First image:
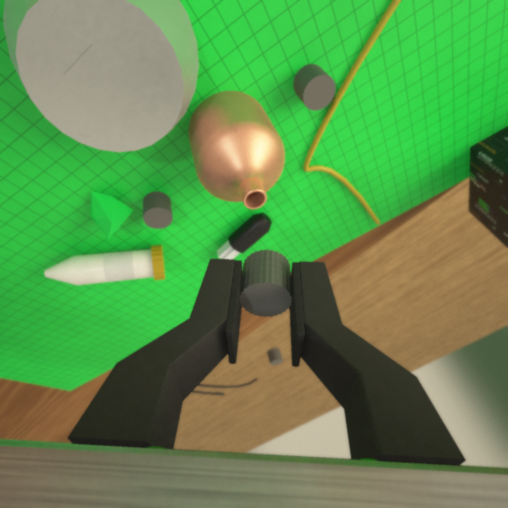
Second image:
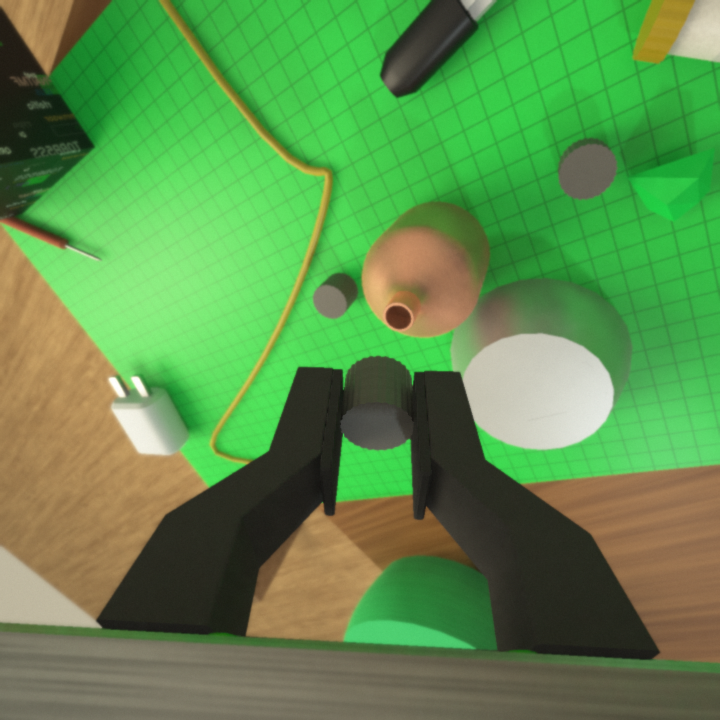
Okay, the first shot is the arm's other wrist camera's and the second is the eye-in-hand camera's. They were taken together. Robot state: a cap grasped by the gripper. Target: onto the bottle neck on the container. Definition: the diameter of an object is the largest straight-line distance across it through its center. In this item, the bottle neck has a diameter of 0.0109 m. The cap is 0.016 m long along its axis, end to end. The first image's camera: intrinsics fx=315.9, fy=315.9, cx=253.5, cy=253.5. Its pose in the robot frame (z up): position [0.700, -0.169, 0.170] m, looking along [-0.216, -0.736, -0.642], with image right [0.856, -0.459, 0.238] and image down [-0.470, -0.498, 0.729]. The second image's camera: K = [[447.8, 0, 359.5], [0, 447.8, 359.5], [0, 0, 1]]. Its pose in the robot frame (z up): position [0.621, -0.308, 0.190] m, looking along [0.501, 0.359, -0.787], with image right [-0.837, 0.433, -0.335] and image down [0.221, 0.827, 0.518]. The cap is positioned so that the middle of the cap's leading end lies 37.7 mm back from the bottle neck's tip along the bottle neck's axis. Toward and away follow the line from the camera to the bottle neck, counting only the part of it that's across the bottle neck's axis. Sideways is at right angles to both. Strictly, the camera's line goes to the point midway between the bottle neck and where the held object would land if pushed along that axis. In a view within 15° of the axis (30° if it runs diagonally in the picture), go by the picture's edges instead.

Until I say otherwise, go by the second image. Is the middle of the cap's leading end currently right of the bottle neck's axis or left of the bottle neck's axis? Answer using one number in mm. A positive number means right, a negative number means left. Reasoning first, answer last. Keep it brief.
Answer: Leading end at x=378, y=380, bottle neck at x=398, y=317
Gap along the axis ≈ 37.7 mm
Pushed straight on, it lands at x=413, y=317
Its miss has a component of 12.8 px right
Scale that way ≈ 3.03 px/mm
Offset = 12.8 / 3.03 = 4.2 mm
=> 4.2

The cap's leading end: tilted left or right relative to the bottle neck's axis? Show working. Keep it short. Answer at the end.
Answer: Leading end at x=378, y=380
10 mm back along its center line: x=377, y=409
If it were straight, that would be at x=366, y=403
The difference has a component of 12.9 px right
At about 4.11 px/mm, that's 12.9 / 4.11 = 3.1 mm
Its tail end leans asin(3.1 / 10) = 18° that way, so its leading end points left
=> left

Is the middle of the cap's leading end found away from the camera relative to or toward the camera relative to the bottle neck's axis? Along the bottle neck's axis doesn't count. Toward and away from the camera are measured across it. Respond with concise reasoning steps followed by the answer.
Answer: The second image: leading end at x=378, y=380, bottle neck at x=398, y=317
The first image: leading end at x=266, y=267, bottle neck at x=255, y=199
Let g be the gap along the axis, d the offset away from the second image's camera, and s the offset to the right in the second image
s ≈ 4.2 mm
In the second image it looks 16.7 mm out along the axis: 0.51 g + 0.86 d - 0.02 s = 16.7
In the first image it looks 24.4 mm out along the axis: 0.66 g - 0.59 d - 0.48 s = 24.4
Solving: g = 37.6 mm, d = -2.8 mm
=> toward

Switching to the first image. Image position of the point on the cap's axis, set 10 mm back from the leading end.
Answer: x=265, y=287

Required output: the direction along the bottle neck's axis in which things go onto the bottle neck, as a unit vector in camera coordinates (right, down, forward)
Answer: [-0.24, -0.73, 0.64]

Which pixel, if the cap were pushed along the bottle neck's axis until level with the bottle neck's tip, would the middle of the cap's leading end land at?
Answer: x=244, y=203

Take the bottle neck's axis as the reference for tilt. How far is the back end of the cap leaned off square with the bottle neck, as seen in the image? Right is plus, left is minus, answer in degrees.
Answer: -14°

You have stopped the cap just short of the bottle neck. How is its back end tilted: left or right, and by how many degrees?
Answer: Left, 14°
